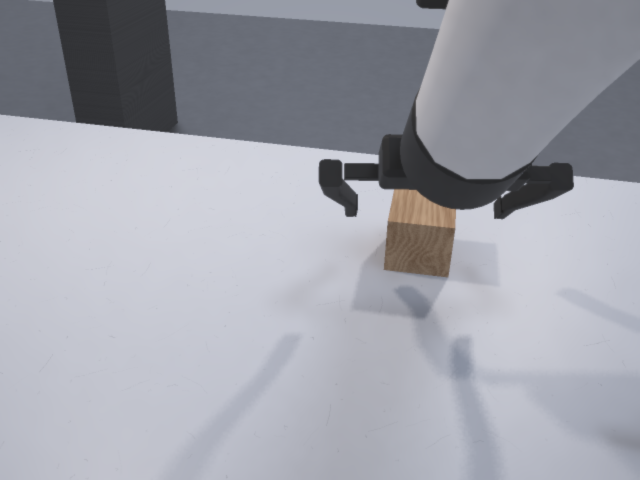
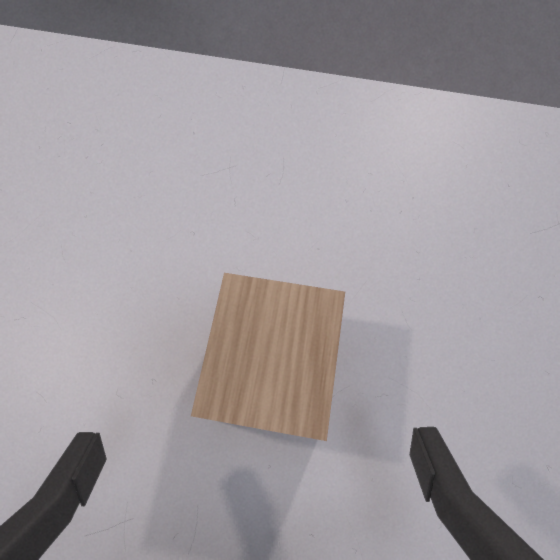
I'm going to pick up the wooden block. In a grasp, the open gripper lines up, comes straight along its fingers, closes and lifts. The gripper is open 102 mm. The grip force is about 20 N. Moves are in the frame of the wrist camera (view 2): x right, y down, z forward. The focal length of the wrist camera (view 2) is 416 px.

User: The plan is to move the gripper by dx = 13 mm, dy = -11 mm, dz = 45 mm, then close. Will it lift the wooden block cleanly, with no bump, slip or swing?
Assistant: Yes

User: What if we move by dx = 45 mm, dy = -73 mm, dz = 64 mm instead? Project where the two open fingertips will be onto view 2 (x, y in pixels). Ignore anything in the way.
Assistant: (251, 243) and (461, 239)

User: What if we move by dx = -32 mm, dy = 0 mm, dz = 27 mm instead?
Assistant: (52, 418) and (308, 414)
